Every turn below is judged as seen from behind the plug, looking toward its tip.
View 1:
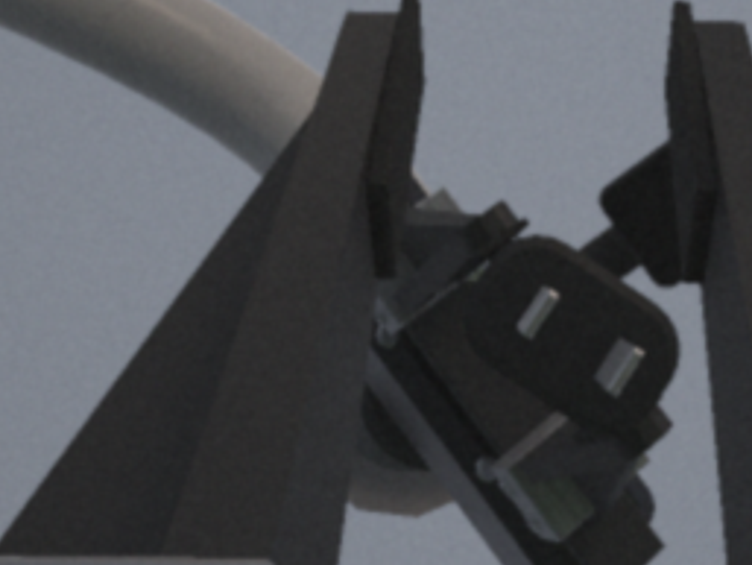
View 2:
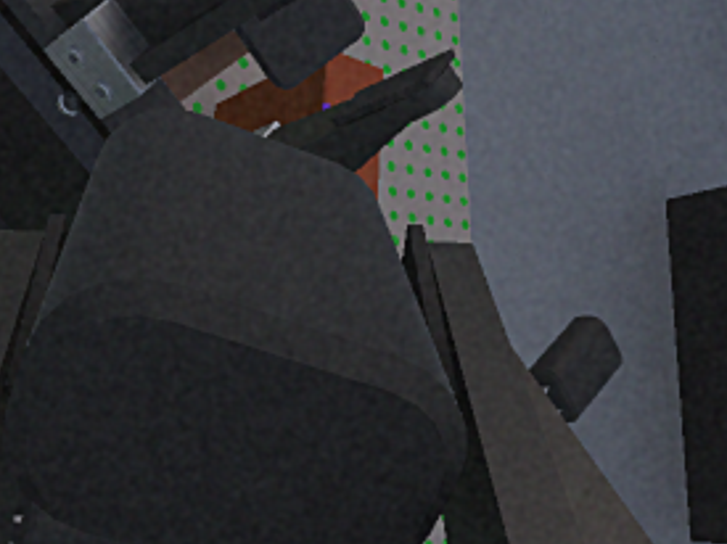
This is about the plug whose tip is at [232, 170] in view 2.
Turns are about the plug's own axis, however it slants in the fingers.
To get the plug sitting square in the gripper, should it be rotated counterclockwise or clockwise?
counterclockwise
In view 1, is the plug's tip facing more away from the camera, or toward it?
toward
